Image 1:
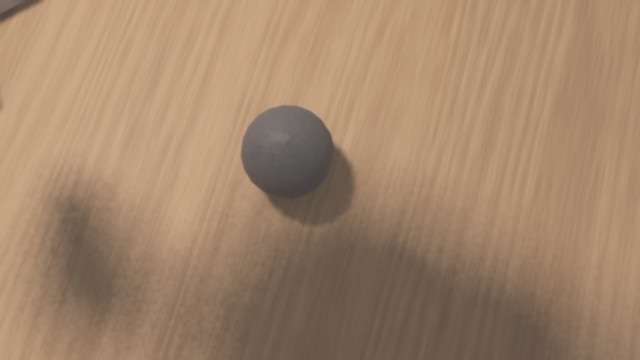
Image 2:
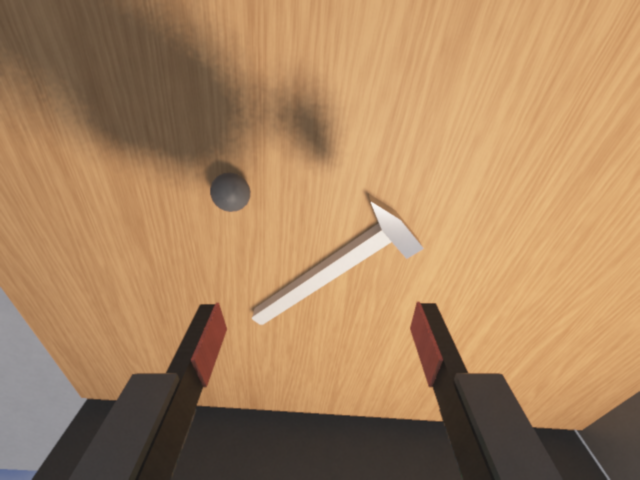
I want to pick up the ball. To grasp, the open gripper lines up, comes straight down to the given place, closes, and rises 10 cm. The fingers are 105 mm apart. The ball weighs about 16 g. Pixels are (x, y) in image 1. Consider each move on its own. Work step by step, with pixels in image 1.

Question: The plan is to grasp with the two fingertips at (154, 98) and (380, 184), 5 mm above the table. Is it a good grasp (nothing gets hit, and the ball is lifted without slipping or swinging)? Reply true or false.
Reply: Way in: clear.
The fingers overlap it by 32 mm from their tips.
Width at the pads: 36 mm
Once gripped, the pads press on it head-on.
Weight: about 16 g
Center of mass: (287, 152), 5 mm horizontally from the middle of where it's gripped
The pads can hold that.
Answer: true

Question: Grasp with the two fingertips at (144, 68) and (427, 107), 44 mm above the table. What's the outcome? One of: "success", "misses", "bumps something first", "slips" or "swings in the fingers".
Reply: Way in: clear.
Between the pads: nothing. They close 8 mm short of it.
Answer: misses

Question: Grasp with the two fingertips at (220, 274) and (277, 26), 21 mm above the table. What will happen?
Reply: Way in: clear.
The fingers overlap it by 16 mm from their tips.
Width at the pads: 35 mm
Once gripped, the pads press on it about 15° from head-on.
Weight: about 16 g
Center of mass: (287, 152), 11 mm horizontally from the middle of where it's gripped
The pads can hold that.
Answer: It's held firmly, and lifts cleanly.
